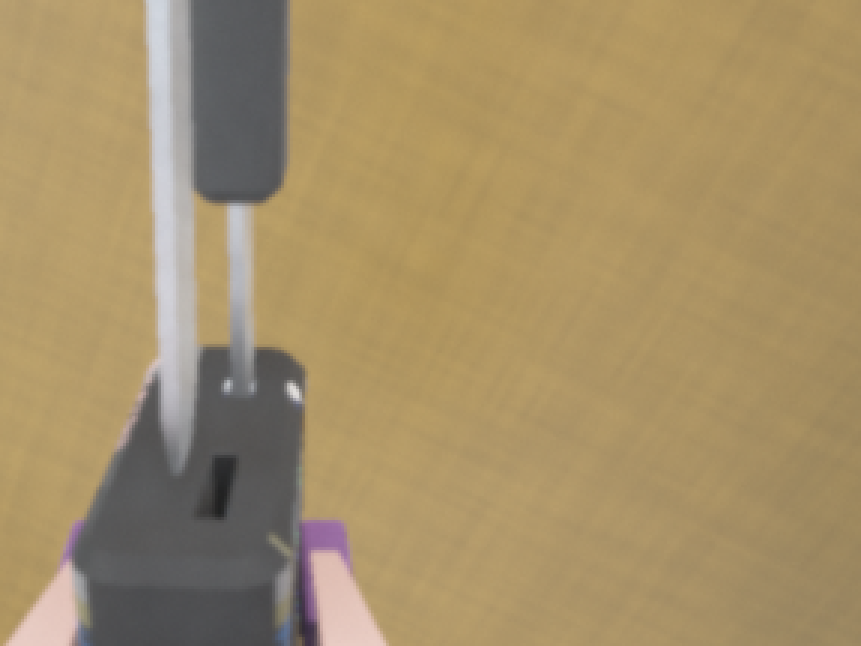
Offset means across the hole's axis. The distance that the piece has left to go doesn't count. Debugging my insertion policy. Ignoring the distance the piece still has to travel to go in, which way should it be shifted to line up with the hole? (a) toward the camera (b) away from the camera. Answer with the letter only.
a
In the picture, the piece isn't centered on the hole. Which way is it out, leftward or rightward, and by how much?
Leftward, 4.6 mm
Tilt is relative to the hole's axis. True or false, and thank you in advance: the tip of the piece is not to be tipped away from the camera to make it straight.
False
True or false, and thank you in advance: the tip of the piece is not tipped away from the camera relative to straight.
True
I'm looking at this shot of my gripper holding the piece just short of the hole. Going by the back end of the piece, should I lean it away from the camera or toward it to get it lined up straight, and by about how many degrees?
Toward the camera, 3°
